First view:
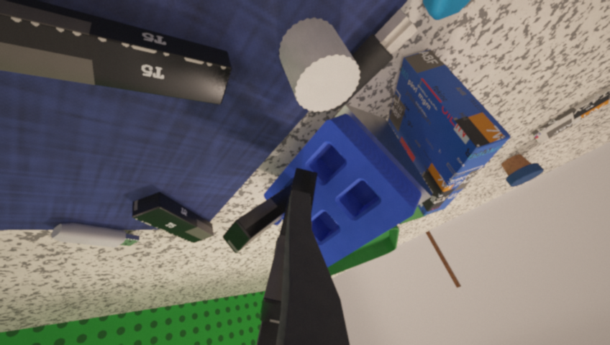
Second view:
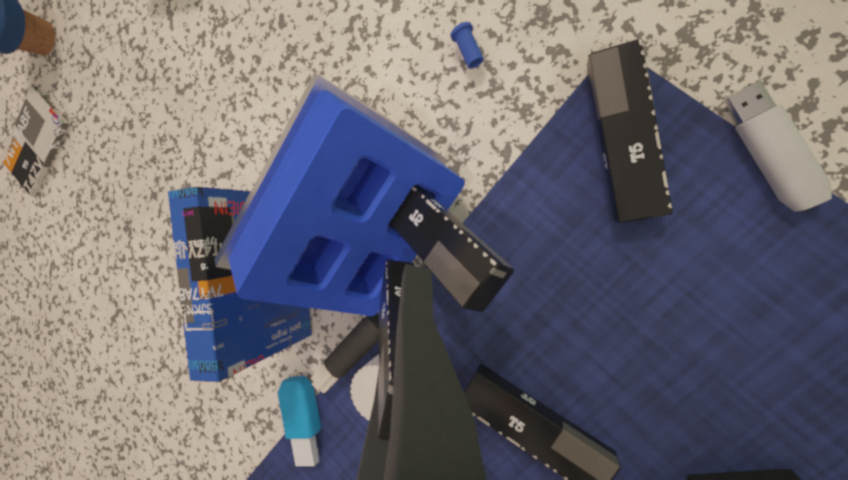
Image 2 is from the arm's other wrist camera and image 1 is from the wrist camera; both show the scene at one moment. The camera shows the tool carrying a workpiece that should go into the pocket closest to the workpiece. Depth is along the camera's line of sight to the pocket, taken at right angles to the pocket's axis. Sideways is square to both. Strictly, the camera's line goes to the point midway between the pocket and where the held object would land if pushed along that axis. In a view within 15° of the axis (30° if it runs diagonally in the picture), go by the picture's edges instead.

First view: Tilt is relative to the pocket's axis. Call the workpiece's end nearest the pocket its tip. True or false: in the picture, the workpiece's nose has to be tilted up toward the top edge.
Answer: False
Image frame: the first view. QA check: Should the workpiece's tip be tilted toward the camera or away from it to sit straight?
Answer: The tip should be tilted 5° toward the camera.
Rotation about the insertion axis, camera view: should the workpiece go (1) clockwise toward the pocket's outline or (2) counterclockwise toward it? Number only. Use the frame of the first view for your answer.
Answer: 1
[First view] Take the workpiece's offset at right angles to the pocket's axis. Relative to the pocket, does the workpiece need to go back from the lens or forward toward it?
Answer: Forward toward the lens, 9.1 mm.
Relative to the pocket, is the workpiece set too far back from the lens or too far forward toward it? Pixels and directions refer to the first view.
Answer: Too far back from the lens, 9.1 mm.
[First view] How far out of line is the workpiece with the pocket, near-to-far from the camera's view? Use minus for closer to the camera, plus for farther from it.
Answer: +9.1 mm
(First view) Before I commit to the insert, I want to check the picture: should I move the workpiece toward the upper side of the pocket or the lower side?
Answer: Move it toward the upper side in the picture.
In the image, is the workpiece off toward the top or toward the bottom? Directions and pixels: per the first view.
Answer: Bottom
